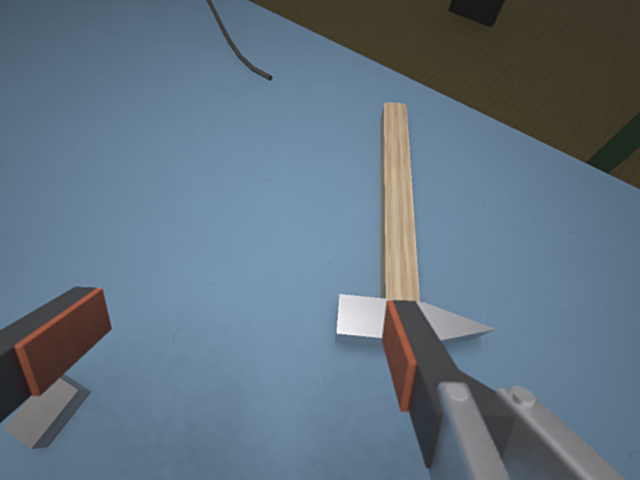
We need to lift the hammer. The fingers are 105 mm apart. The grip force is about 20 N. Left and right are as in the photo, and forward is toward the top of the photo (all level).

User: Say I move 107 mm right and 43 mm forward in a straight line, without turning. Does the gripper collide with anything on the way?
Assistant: No
